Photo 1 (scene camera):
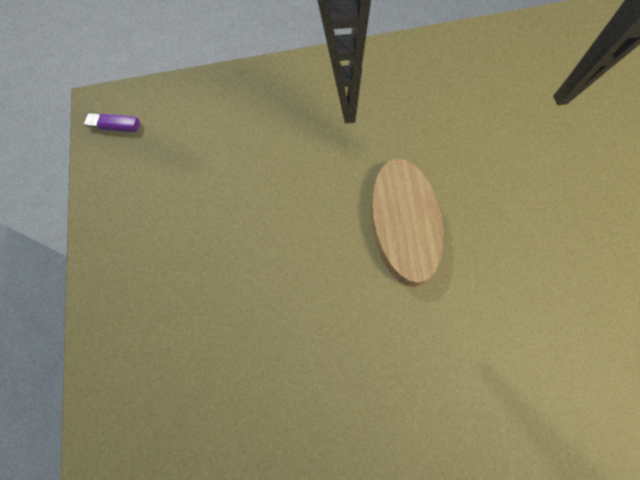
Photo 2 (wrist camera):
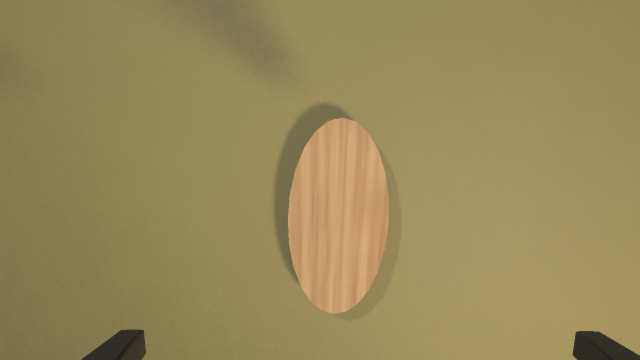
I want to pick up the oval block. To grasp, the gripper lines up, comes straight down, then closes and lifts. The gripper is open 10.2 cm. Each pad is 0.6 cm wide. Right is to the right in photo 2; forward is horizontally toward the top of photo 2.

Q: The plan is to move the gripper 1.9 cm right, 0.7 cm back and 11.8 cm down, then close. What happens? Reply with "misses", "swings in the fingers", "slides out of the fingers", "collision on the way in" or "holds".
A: holds

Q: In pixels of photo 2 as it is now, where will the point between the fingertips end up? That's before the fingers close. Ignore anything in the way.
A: (374, 220)

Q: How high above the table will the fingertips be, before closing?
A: 0.8 cm
